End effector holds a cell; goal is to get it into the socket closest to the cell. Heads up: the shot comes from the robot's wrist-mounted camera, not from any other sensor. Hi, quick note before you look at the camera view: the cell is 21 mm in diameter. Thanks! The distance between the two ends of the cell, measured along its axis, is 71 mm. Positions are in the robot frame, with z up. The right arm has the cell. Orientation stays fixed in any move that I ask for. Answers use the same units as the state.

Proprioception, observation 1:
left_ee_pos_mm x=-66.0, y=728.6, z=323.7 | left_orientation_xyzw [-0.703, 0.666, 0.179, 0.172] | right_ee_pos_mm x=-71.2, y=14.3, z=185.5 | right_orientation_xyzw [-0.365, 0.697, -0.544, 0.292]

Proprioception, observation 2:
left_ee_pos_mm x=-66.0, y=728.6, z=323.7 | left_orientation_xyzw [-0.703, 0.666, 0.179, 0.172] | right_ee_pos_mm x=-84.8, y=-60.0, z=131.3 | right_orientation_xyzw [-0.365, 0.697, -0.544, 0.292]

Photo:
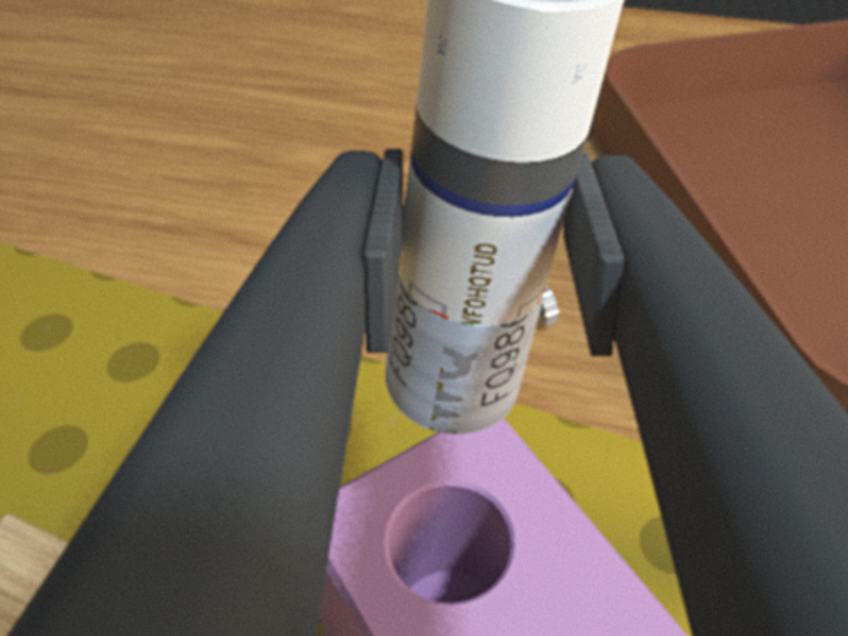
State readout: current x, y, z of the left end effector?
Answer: x=-66.0, y=728.6, z=323.7
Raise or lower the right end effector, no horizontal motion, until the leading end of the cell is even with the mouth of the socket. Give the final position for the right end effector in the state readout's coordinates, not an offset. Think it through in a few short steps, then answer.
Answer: Now at x=-84.8, y=-60.0, z=131.3
Move by x=0.0, y=0.0, z=-38.7
x: -84.8 + 0.0 = -84.8
y: -60.0 + 0.0 = -60.0
z: 131.3 - 38.7 = 92.6
Answer: x=-84.8, y=-60.0, z=92.6
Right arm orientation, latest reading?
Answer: [-0.365, 0.697, -0.544, 0.292]
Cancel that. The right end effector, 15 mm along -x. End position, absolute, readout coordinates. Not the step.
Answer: x=-99.8, y=-60.0, z=131.3
